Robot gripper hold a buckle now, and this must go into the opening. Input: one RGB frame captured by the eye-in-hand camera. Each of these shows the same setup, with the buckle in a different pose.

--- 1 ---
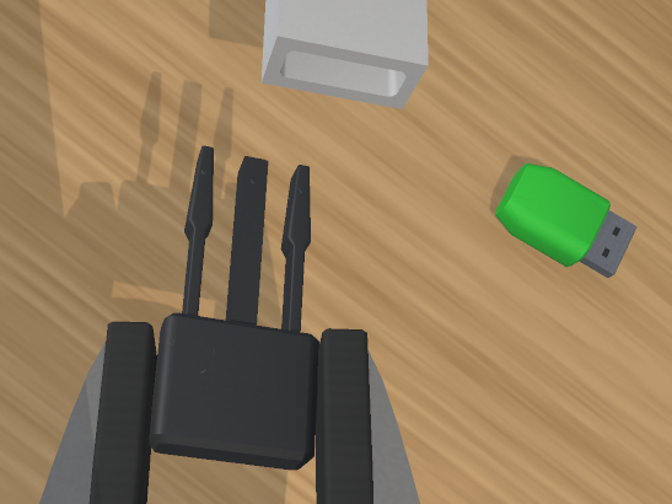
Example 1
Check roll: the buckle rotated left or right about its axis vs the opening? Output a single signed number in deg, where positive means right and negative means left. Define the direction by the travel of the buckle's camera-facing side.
1
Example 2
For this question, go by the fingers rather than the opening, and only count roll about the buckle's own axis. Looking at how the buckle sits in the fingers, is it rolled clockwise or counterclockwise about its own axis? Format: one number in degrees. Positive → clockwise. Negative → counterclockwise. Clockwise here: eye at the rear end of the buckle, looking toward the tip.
12
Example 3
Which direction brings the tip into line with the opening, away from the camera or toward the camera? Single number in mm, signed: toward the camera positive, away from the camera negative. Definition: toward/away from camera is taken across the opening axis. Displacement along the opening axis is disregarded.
-3.1
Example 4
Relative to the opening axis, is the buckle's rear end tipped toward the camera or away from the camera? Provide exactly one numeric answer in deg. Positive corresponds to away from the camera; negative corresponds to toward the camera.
1
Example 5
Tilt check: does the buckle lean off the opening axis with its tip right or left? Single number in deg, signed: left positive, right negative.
-1
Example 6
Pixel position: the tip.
[253, 164]

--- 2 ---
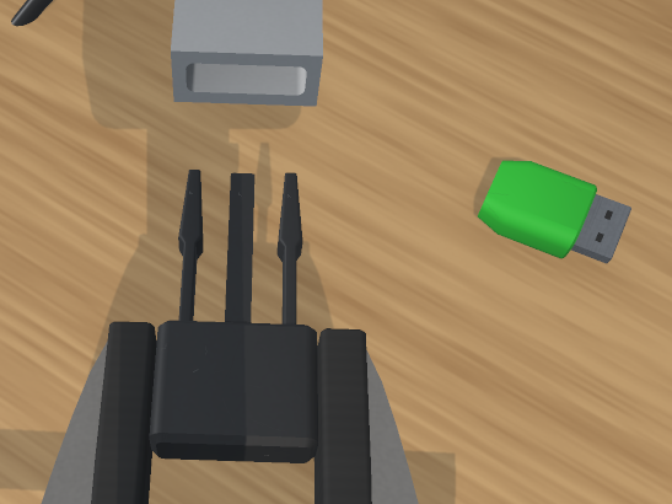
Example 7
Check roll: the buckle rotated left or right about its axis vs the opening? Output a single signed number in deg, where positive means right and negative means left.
0
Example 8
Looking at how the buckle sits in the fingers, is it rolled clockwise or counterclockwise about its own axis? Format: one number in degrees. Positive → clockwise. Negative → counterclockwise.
0
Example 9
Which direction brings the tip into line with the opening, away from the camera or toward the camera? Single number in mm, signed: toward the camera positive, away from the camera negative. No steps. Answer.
0.0
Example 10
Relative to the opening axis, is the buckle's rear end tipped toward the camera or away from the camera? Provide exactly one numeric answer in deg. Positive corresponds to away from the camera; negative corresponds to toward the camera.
0
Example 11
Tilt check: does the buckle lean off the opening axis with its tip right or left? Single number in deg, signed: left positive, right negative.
0
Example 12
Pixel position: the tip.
[242, 181]

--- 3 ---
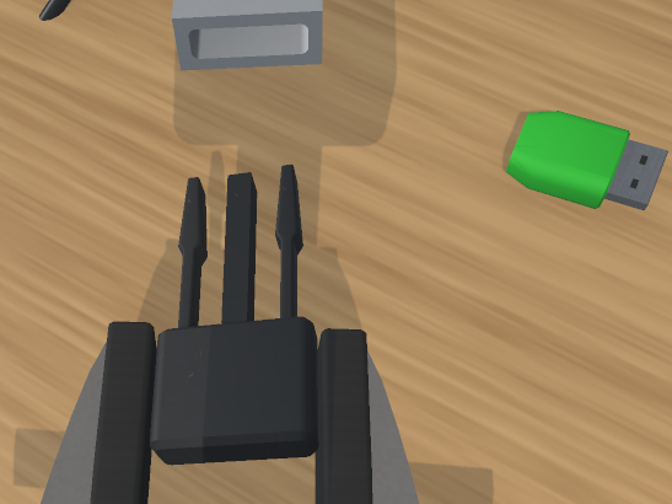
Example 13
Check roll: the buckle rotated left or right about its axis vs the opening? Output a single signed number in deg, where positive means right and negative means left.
-8
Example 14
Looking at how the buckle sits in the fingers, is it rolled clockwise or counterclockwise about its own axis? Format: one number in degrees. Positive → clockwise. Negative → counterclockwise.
-14
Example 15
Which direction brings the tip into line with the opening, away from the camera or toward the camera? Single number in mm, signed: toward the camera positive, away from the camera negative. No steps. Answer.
1.8
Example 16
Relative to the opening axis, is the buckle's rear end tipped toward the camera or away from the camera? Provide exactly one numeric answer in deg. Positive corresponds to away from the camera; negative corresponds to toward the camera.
0
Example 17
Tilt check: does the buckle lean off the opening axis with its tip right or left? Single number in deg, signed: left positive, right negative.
0
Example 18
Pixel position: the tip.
[242, 181]

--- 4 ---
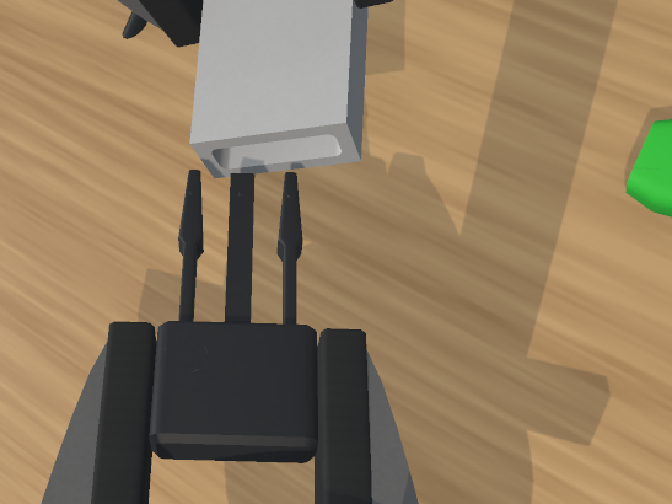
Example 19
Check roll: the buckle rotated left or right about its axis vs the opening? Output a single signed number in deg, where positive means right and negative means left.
19
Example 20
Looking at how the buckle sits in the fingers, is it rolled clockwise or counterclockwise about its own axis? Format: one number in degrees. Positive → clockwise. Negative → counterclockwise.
-1
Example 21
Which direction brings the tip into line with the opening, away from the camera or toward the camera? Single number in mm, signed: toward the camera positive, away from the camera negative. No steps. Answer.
2.0
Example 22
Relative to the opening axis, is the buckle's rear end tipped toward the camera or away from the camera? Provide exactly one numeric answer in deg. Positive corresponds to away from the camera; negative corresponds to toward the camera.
-12
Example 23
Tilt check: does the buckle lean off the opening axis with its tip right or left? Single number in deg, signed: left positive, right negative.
2
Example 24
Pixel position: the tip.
[242, 181]

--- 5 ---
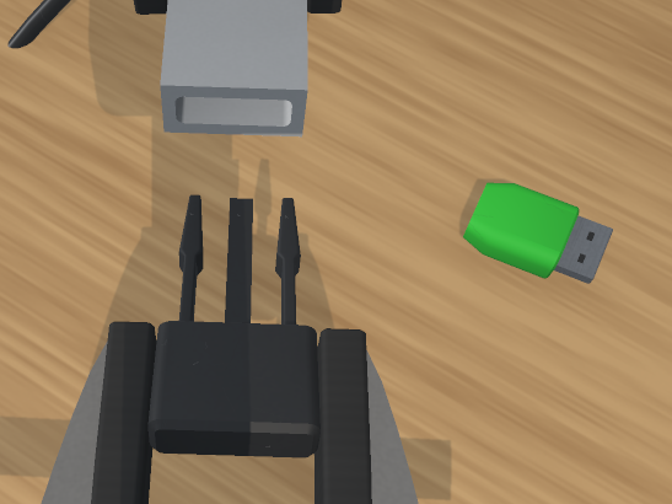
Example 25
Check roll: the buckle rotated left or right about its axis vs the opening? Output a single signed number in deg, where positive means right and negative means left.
0
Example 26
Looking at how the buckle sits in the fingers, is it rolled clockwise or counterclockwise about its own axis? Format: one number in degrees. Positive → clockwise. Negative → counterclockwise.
0
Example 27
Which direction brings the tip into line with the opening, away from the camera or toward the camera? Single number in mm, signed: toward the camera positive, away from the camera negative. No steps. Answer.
-0.3
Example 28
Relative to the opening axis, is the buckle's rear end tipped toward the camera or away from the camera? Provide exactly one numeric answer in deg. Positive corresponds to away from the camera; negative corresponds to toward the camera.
-11
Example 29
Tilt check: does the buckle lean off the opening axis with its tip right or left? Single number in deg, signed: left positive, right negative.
0
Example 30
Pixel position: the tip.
[241, 207]
